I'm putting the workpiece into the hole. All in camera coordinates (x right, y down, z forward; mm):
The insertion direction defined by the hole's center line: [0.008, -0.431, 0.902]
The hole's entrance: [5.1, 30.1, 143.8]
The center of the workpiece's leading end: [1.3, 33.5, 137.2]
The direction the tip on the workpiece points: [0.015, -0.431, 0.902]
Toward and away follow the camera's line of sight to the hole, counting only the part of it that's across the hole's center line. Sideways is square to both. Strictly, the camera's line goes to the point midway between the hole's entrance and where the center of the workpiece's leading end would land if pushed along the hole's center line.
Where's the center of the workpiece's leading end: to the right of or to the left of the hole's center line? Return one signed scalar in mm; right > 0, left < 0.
-3.8
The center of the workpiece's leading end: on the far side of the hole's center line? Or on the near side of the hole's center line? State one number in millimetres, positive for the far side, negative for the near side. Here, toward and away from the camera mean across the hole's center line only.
0.1
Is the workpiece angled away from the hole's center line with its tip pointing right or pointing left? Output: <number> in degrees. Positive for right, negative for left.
0
